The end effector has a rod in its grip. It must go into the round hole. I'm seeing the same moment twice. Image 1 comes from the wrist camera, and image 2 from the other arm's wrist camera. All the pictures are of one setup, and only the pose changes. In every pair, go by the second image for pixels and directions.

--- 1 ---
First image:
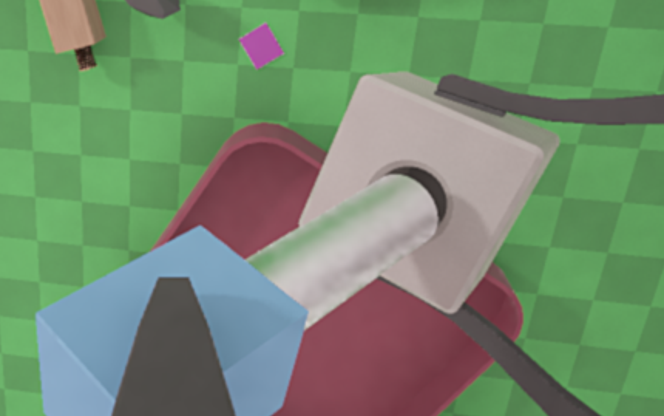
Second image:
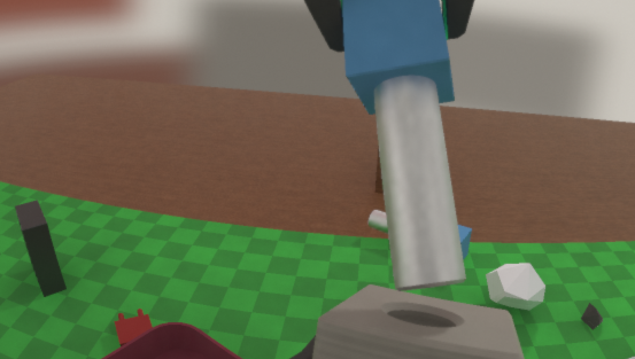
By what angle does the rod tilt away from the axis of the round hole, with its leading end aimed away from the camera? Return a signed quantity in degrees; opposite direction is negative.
-11.7
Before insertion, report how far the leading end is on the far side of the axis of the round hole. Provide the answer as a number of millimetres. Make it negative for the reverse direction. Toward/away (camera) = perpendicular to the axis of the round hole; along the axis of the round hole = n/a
-1.7
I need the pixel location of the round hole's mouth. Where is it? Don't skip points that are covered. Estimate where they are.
(422, 314)
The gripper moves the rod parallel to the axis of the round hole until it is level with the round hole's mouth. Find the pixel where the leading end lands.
(425, 316)
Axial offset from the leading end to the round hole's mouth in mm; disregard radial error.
8.6 mm

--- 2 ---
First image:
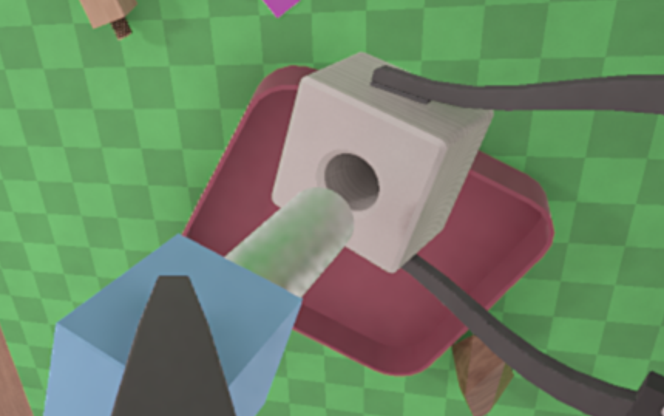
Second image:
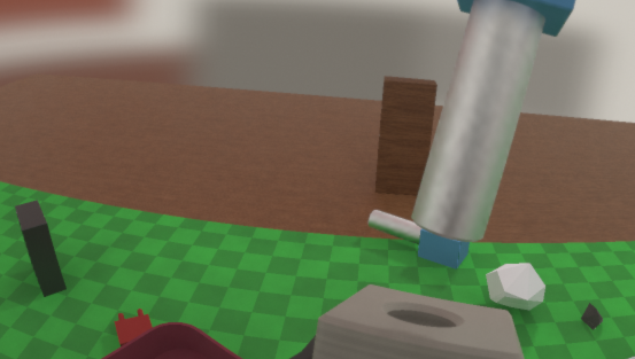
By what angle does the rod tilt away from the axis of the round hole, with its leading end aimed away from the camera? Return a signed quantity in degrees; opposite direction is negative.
10.4
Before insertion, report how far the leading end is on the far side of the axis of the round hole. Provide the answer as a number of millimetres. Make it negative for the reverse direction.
-6.3
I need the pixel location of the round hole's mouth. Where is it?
(422, 314)
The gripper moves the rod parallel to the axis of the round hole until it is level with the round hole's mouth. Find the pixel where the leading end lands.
(429, 321)
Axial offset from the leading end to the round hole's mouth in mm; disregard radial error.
25.7 mm

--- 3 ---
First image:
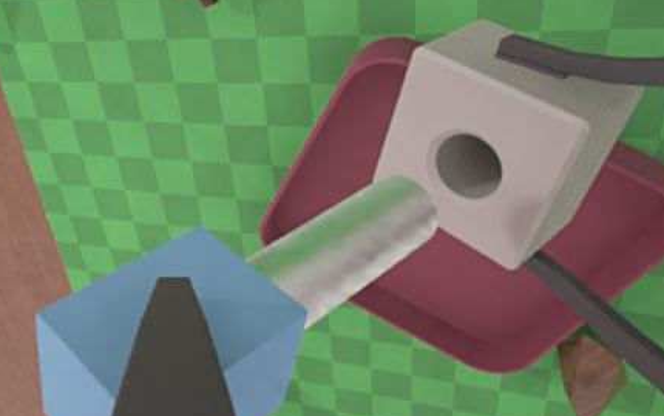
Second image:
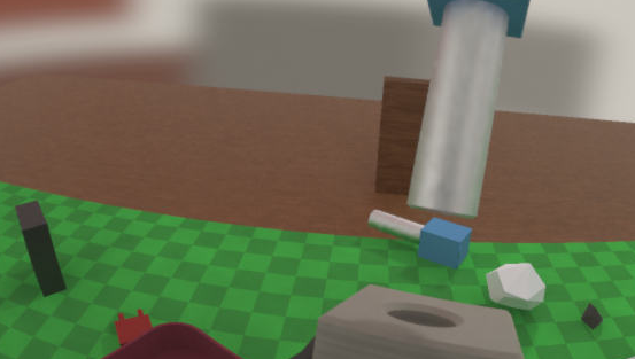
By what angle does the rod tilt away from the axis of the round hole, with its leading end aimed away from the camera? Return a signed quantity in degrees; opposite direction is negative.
0.0
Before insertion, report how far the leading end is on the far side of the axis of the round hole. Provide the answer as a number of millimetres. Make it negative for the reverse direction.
0.0
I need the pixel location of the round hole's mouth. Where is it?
(422, 314)
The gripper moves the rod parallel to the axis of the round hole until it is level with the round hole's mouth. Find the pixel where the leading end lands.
(422, 314)
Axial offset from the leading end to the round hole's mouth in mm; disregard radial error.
29.6 mm

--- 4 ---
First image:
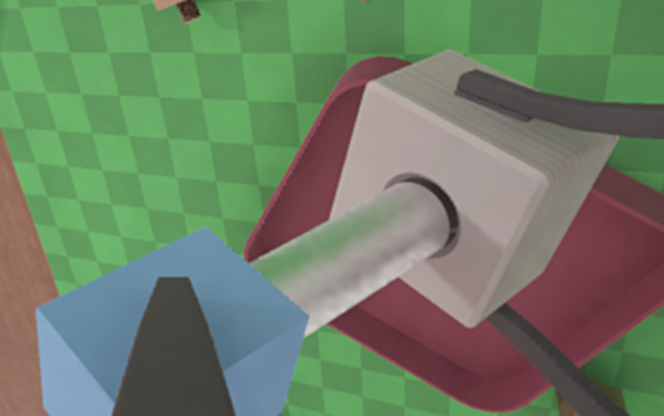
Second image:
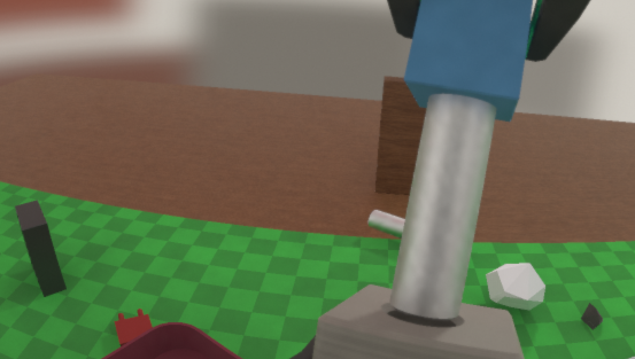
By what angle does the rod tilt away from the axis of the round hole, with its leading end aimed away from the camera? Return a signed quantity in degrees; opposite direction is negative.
0.0
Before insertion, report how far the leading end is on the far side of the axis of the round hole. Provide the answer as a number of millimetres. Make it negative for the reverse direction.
0.0
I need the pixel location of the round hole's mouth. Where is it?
(422, 314)
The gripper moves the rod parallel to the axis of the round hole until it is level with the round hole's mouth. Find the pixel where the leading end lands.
(423, 314)
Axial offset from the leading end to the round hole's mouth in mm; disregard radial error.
1.0 mm
